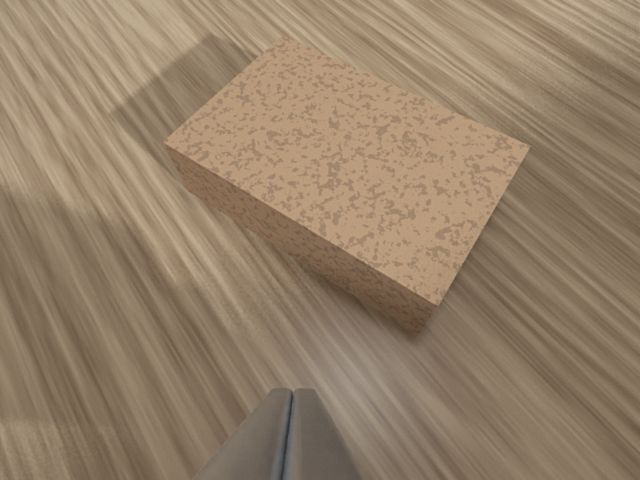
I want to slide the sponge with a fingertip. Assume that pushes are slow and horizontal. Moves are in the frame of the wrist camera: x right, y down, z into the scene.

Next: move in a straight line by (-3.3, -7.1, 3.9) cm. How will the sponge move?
It slides, and turns clockwise by about 10° (seen from above).

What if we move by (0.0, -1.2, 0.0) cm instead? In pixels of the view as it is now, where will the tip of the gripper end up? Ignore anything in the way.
(293, 362)

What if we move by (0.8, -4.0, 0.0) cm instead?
(319, 270)

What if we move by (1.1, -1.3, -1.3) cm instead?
(330, 372)

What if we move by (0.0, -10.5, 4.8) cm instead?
(301, 105)
